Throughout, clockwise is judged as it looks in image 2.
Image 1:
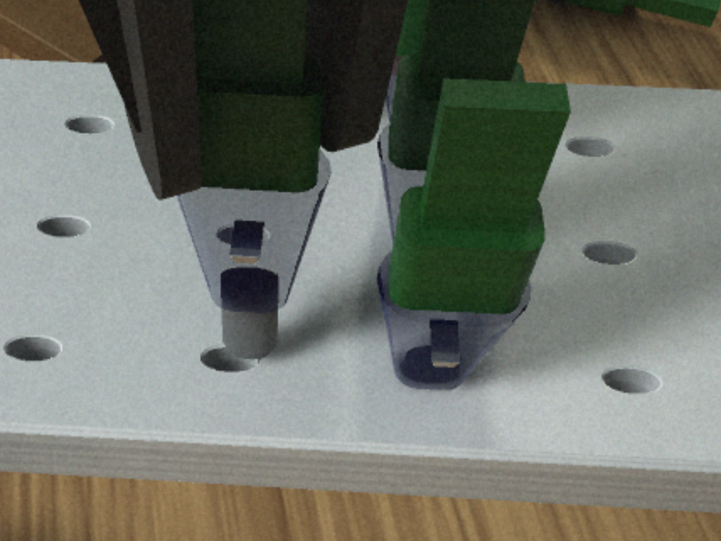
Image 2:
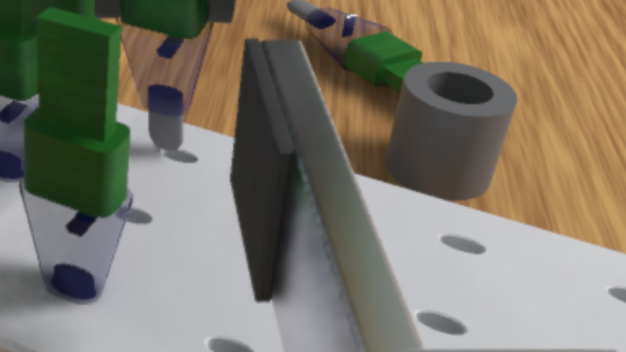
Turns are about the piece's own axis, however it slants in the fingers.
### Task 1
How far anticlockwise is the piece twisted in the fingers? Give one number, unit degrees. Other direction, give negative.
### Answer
-25
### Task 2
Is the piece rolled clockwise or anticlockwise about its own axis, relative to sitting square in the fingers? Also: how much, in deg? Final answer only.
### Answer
25° clockwise
